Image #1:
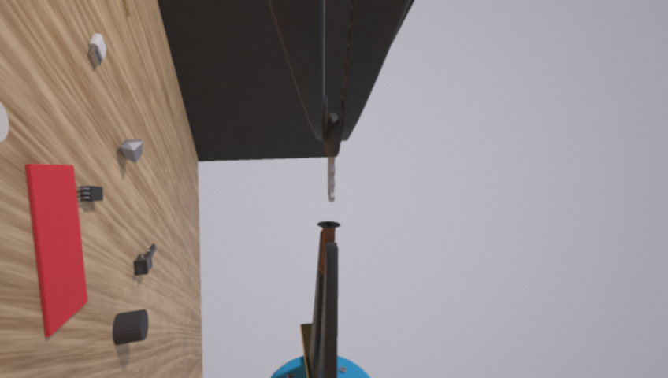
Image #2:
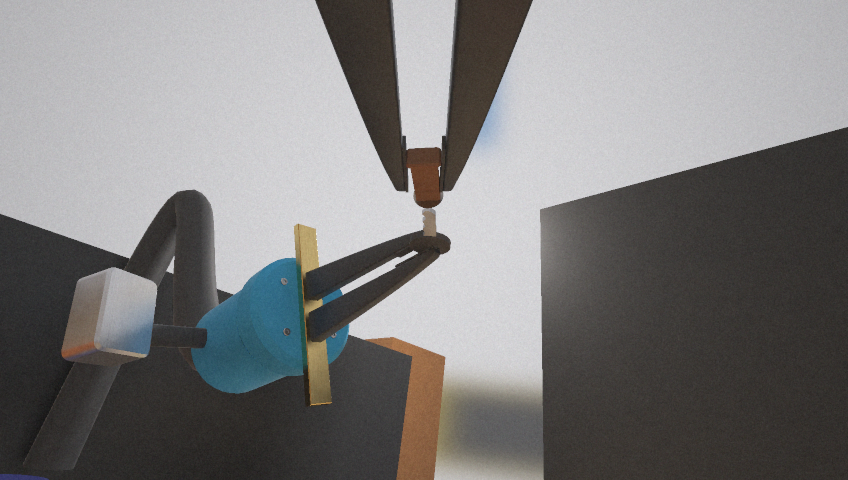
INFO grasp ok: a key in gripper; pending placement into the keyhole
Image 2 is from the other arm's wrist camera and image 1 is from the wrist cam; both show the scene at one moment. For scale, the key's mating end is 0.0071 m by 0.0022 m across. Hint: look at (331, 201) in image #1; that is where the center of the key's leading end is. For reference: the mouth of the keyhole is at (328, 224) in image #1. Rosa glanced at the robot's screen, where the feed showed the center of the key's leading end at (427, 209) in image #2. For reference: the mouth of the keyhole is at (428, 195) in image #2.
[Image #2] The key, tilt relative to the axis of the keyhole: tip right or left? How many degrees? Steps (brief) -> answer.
Tip at (427, 209)
30 mm back along its center line: (429, 239)
If it were straight, that would be at (431, 237)
The difference has a component of 2.1 px left
At about 1.89 px/mm, that's 2.1 / 1.89 = 1.1 mm
Its back end leans asin(1.1 / 30) = 2° that way, so its tip points right
=> right, 2 degrees
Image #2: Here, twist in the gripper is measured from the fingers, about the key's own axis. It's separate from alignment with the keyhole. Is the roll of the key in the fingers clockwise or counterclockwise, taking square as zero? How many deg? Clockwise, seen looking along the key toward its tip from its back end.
counterclockwise, 16 degrees
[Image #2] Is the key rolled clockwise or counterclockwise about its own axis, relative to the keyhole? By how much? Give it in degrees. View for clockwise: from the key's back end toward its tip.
counterclockwise, 5 degrees
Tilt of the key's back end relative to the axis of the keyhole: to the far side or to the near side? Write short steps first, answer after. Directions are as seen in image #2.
Tip at (427, 209)
30 mm back along its center line: (429, 239)
If it were straight, that would be at (431, 237)
The difference has a component of 1.9 px to the near side
At about 1.7 px/mm, that's 1.9 / 1.7 = 1.1 mm
Its back end leans asin(1.1 / 30) = 2° that way, so its tip points to the far side
=> near side
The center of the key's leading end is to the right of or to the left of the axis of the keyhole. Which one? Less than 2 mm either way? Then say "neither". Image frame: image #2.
neither
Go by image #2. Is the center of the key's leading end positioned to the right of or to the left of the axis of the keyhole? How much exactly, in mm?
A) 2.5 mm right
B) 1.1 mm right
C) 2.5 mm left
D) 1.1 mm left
D
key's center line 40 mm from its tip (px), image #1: (331, 126)
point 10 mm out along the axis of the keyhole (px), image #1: (329, 207)
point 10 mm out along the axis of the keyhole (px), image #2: (429, 206)
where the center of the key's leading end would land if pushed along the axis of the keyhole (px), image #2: (425, 193)
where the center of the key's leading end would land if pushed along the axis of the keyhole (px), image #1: (330, 225)
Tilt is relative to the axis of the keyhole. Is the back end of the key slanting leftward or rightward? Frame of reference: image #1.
It slants leftward.
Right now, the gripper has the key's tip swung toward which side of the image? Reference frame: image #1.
Right
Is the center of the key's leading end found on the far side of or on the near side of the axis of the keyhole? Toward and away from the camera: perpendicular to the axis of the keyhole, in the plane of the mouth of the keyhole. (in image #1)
near side
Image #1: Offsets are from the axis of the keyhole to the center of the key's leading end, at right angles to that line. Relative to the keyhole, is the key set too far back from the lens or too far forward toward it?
Too far forward toward the lens, 1.0 mm.
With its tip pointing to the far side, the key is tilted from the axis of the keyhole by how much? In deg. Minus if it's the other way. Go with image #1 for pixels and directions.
2
